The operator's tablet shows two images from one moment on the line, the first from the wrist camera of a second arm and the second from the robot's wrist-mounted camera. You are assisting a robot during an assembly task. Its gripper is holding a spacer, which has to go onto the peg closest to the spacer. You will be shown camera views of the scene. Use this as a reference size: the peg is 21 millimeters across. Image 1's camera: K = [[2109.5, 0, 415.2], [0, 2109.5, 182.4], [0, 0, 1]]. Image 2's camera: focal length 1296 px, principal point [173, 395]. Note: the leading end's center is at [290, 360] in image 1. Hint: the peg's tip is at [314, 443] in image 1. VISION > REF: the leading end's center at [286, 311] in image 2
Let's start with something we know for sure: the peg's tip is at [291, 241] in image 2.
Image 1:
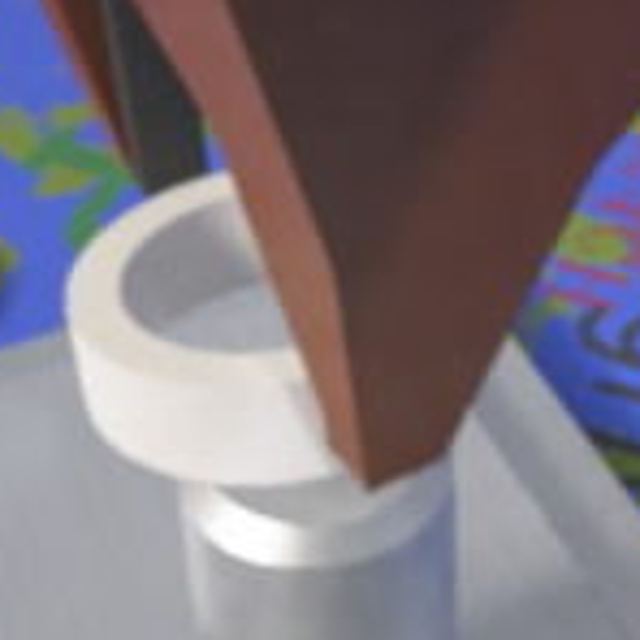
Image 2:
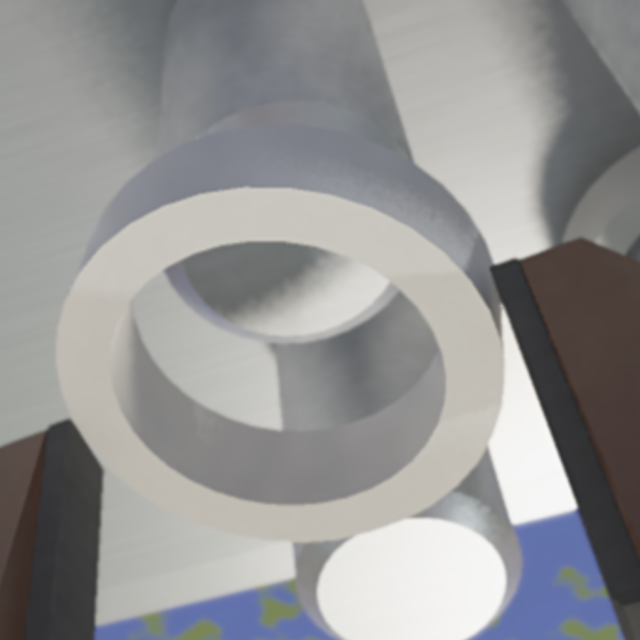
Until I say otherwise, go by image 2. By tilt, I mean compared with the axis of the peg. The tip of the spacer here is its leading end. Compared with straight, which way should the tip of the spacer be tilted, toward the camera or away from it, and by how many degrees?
Away from the camera, 3°
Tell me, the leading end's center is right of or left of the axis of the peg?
left
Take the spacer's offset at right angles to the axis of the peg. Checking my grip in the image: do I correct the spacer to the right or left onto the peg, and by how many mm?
Right, 0.9 mm
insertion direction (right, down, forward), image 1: [0.02, 0.79, 0.61]
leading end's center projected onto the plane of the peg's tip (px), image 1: [296, 437]
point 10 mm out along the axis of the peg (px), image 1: [307, 344]
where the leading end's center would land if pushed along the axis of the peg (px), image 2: [280, 257]
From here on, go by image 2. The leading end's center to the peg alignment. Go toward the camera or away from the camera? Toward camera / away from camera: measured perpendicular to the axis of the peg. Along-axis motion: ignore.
toward
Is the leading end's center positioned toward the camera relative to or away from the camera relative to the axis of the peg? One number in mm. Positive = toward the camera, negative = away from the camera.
-1.2
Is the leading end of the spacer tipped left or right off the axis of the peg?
right
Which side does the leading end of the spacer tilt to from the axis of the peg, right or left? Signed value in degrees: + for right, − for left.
9
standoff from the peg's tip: 7.9 mm
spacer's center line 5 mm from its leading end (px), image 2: [279, 353]
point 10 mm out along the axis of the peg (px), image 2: [299, 311]
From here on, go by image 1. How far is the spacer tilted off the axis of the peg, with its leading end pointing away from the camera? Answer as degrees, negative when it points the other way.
-8
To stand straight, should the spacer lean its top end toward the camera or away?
toward
